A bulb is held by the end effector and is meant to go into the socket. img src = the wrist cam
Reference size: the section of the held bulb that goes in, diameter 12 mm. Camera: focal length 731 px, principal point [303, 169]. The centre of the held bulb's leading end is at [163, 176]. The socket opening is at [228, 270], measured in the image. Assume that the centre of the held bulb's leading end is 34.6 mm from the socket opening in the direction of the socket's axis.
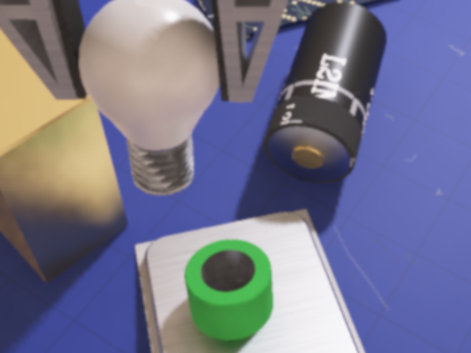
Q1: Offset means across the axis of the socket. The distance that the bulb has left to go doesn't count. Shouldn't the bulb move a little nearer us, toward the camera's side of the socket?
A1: No
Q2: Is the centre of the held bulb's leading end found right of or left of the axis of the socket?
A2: Left
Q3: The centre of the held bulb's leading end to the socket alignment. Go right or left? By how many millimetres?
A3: Right, 10.4 mm
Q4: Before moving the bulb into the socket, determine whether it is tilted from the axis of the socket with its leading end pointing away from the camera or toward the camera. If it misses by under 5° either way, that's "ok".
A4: ok
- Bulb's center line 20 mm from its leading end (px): [155, 93]
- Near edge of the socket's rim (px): [231, 291]
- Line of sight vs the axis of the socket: 40°
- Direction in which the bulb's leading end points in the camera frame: [-0.06, 0.73, 0.68]
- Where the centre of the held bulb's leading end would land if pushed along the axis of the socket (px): [184, 288]
